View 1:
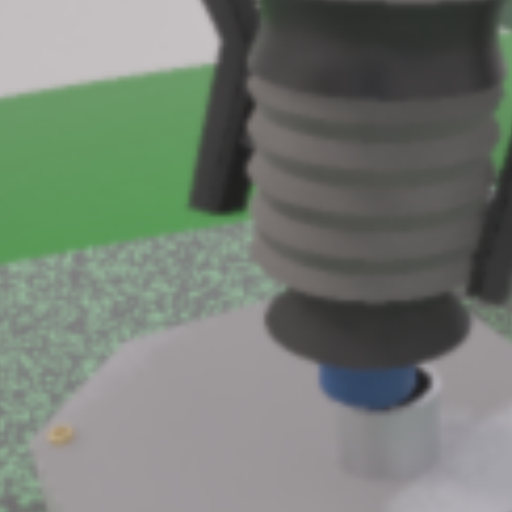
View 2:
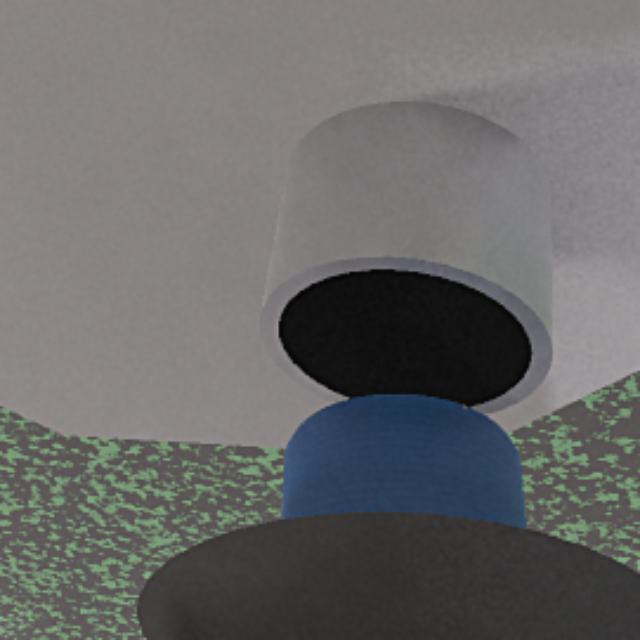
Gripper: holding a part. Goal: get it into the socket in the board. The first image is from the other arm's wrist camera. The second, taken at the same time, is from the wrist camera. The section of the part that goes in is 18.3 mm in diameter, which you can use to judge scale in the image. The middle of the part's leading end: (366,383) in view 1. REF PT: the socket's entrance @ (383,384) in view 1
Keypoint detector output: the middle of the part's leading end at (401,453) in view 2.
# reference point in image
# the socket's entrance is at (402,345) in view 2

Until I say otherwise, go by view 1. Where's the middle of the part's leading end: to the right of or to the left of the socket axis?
left
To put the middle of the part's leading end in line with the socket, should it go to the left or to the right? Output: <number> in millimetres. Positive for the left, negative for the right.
-3
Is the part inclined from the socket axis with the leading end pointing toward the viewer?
no
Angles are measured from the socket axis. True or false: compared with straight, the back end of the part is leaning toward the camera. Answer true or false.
true
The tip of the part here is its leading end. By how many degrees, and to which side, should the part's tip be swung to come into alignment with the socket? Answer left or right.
5 degrees, right
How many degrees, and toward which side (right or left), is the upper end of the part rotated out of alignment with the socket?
5° to the right
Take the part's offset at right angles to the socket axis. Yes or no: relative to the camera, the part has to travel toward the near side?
No
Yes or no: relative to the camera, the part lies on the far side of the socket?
No
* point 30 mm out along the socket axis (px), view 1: (374,241)
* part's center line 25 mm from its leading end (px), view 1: (369,261)
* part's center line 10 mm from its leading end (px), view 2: (403,580)
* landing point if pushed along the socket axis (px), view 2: (405,400)
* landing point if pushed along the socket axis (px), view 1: (368,404)
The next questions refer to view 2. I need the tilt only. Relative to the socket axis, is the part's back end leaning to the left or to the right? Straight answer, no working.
right
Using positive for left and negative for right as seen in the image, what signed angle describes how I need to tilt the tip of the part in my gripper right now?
-5°
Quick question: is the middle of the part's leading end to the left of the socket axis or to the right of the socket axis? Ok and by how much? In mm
1 mm right
